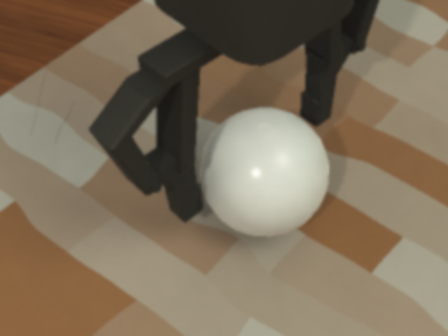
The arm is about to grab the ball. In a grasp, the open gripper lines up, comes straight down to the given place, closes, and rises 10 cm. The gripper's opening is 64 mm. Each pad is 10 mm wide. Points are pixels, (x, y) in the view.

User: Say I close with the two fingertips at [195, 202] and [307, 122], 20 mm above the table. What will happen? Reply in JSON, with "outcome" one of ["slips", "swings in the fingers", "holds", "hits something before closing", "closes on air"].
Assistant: {"outcome": "holds"}
